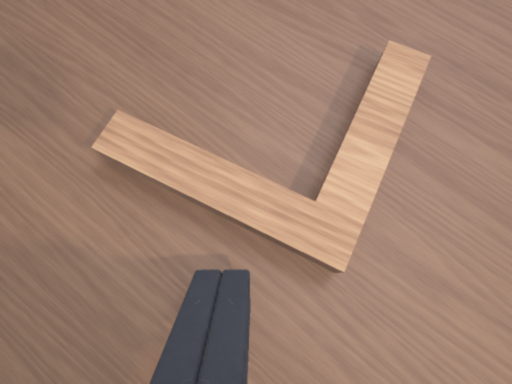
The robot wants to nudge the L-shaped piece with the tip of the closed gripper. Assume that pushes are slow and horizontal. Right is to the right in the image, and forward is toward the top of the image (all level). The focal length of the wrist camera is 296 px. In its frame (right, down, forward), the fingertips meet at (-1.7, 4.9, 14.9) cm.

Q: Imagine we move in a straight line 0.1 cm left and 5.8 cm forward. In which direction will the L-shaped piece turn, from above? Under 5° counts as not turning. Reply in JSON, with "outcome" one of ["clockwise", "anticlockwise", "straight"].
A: {"outcome": "clockwise"}

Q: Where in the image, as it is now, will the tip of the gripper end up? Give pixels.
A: (224, 179)

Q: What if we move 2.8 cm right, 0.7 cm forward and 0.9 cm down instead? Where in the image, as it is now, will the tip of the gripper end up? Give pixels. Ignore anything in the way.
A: (277, 276)

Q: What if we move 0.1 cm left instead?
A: (221, 289)
